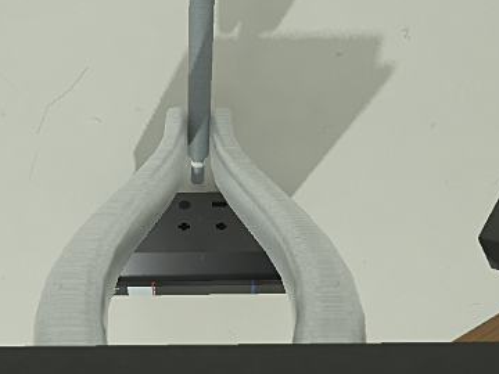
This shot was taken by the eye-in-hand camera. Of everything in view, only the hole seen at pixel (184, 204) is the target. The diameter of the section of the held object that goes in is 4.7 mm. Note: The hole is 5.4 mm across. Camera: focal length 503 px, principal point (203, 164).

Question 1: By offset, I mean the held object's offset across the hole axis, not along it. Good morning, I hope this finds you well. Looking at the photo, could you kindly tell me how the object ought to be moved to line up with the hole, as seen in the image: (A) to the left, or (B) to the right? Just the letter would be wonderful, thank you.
A
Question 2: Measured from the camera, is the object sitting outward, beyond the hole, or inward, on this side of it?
Inward
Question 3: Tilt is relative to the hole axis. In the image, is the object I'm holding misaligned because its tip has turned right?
No
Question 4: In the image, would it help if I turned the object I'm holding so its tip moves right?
Yes
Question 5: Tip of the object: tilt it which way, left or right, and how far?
2° to the right
